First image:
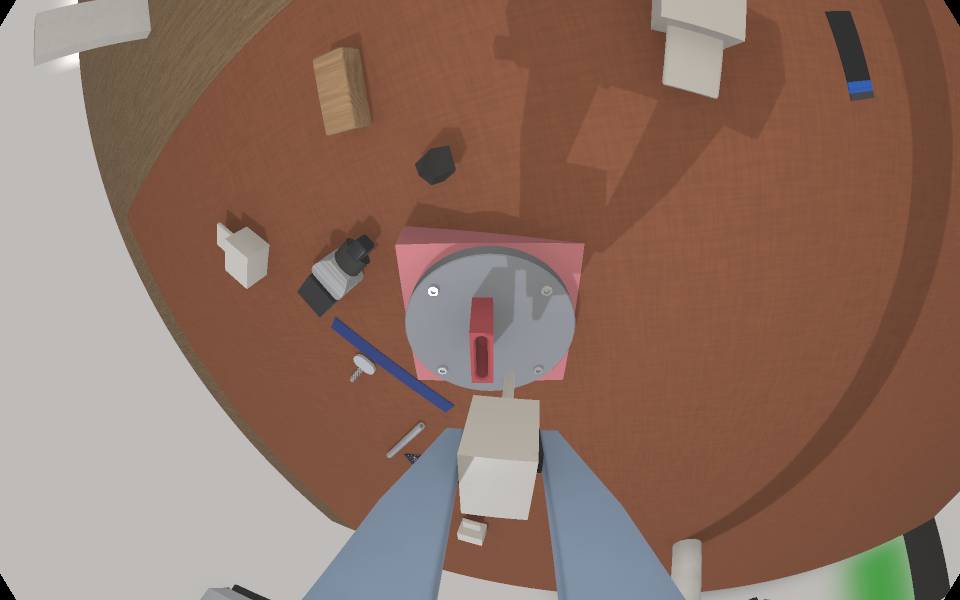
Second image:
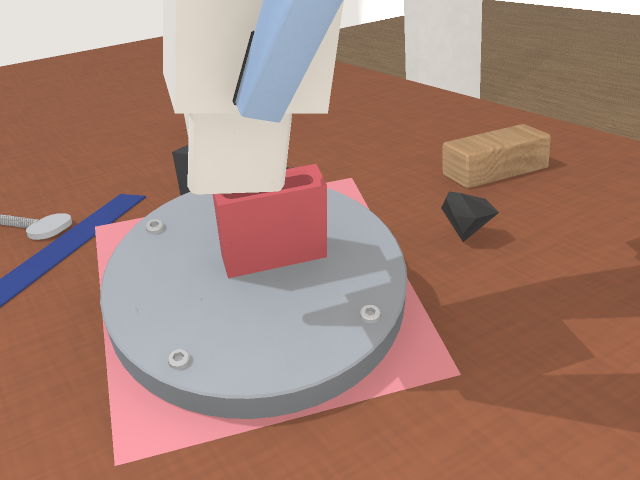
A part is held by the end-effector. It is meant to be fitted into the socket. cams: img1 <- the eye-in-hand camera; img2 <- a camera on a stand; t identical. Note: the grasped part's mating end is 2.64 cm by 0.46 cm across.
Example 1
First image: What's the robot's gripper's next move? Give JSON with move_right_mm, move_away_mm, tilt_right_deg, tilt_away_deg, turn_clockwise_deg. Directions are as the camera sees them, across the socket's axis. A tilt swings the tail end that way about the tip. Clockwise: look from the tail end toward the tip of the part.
{"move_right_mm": -13.1, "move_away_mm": -11.8, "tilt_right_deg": 7, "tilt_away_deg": 10, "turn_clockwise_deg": 0}
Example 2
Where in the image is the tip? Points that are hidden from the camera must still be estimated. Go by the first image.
[509, 391]
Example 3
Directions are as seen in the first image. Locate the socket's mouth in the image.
[481, 359]
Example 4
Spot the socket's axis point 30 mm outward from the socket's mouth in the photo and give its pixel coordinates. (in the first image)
[480, 407]
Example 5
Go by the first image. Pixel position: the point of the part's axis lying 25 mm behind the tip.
[504, 426]
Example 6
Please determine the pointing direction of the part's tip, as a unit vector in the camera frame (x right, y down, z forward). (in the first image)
[0.15, -0.38, 0.91]
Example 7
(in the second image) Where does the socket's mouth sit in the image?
[268, 183]
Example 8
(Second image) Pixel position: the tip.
[236, 189]
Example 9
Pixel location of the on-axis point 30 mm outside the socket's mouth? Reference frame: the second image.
[262, 95]
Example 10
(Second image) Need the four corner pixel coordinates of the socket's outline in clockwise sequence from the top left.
[222, 186], [309, 170], [314, 181], [226, 198]
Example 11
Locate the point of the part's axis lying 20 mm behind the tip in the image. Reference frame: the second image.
[241, 120]
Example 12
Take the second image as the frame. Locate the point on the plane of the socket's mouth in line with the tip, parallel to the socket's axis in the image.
[240, 219]
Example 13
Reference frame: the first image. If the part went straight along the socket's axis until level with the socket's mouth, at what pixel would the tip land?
[508, 376]
